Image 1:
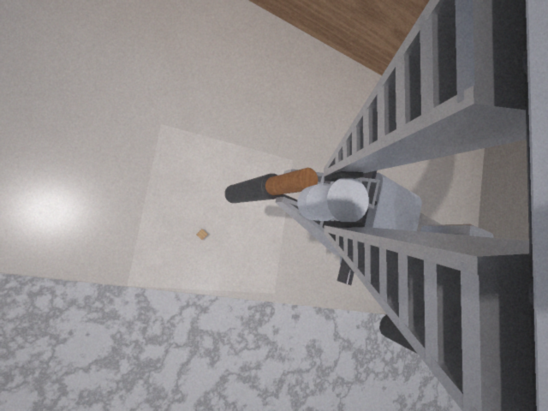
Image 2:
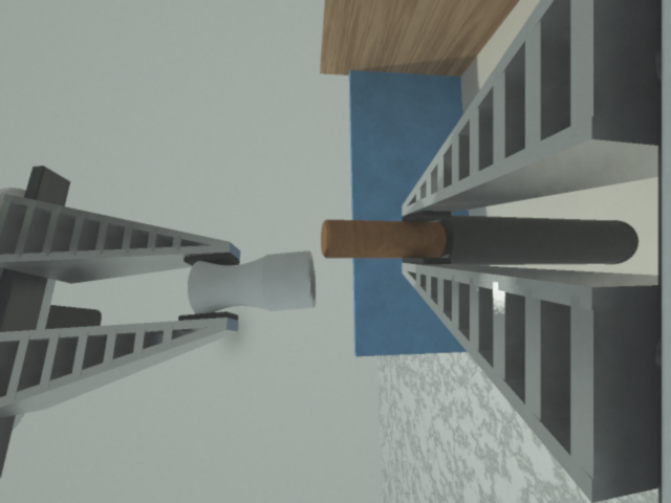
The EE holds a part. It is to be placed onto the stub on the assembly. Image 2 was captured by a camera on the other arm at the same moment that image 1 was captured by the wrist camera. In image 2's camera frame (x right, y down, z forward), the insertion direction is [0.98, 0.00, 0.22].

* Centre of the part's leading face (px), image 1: (313, 203)
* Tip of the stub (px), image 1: (309, 178)
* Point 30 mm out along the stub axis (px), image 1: (342, 172)
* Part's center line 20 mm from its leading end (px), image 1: (327, 201)
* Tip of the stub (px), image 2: (323, 238)
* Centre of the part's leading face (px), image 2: (312, 279)
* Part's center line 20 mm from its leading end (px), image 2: (260, 283)
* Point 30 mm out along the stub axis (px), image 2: (245, 237)
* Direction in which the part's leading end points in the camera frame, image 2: [1.00, -0.09, -0.04]
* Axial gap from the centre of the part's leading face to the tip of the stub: 5 mm
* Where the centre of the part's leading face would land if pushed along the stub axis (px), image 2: (325, 278)
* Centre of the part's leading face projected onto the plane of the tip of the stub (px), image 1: (308, 203)
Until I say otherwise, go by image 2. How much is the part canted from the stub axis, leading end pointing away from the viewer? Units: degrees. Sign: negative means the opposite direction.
-15
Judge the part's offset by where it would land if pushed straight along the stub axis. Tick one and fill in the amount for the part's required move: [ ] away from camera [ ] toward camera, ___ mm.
Away from camera, 4 mm
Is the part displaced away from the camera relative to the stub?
No
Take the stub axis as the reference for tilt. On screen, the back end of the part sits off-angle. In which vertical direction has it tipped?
Down
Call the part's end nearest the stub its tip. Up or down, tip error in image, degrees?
Up 5°
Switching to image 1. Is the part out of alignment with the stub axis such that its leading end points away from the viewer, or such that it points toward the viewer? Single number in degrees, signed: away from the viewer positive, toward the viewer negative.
16
